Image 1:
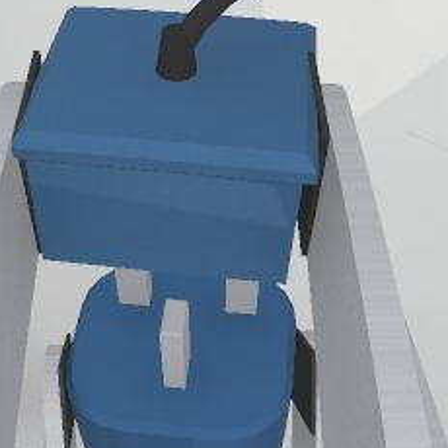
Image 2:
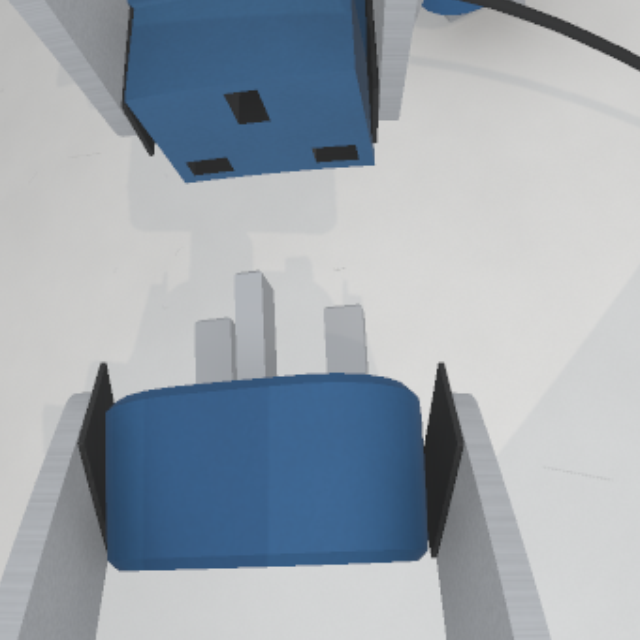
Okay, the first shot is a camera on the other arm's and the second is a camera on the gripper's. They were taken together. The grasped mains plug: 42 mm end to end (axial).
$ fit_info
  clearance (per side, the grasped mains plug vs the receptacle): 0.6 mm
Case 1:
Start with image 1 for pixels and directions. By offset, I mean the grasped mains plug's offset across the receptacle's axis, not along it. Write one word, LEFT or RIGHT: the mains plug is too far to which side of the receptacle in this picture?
RIGHT

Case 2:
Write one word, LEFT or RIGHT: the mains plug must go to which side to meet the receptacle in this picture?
LEFT

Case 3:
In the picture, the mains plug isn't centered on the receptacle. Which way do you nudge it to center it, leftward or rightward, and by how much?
Leftward, 0.7 mm

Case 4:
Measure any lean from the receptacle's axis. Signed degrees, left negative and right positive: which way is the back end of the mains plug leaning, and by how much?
+2°

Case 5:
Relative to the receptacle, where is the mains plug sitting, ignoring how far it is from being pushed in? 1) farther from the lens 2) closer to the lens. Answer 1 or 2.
1

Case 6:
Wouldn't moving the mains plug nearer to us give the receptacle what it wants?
Yes

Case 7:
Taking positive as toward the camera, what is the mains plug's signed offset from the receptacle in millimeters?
-5.4 mm
